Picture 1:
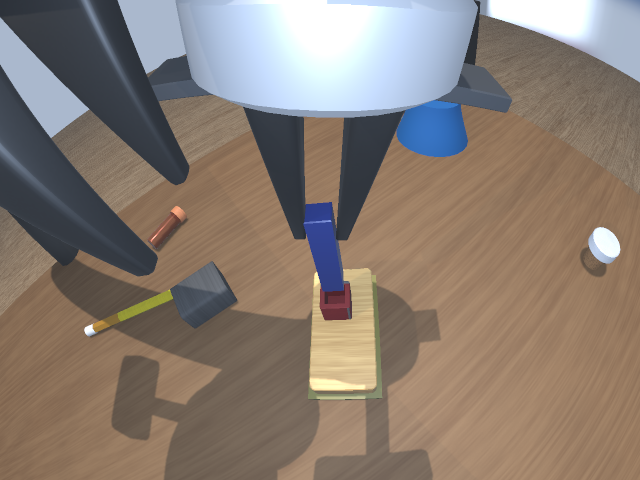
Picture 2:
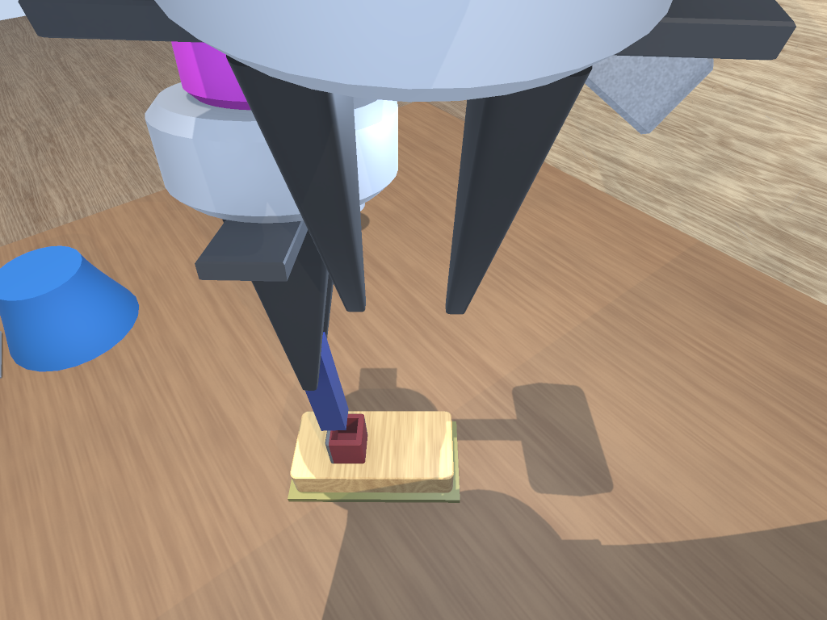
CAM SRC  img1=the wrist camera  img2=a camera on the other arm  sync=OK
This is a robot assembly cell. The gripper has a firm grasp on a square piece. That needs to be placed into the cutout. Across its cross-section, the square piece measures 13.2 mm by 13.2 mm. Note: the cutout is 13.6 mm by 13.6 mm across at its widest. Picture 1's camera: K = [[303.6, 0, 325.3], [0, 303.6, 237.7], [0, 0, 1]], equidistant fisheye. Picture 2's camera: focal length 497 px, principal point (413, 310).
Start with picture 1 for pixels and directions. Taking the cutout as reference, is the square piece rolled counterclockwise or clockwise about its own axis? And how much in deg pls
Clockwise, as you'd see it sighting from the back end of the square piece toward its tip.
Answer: counterclockwise, 1 deg
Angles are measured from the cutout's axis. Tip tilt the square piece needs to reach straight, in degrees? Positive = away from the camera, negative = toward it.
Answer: +3°
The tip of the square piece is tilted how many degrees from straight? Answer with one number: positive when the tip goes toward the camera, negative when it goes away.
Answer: +3°
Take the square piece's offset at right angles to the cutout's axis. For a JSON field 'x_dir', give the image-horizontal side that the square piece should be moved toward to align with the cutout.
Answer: left
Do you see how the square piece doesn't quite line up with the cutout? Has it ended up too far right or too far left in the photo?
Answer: It's ended up too far right.
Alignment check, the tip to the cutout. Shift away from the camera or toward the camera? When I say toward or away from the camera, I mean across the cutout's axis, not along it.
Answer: toward
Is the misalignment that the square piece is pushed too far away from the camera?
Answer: Yes
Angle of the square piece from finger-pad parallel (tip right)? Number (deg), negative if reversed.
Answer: 9
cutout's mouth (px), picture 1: (334, 294)
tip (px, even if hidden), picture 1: (333, 282)
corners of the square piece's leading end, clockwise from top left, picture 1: (324, 275), (342, 274), (343, 290), (323, 291)
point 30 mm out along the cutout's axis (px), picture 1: (328, 271)
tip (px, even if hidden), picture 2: (335, 420)
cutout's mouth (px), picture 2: (344, 428)
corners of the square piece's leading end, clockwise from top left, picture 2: (325, 411), (347, 410), (345, 429), (322, 430)
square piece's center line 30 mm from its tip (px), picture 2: (323, 387)
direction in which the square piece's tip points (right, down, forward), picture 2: [0.08, 0.70, 0.71]
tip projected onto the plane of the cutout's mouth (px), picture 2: (337, 428)
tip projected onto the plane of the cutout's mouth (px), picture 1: (334, 288)
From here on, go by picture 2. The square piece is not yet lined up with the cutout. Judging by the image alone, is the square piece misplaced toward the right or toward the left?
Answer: Toward the left
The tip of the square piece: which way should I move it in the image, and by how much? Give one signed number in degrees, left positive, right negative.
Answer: 3°
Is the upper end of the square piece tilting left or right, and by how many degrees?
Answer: Left, 3 degrees
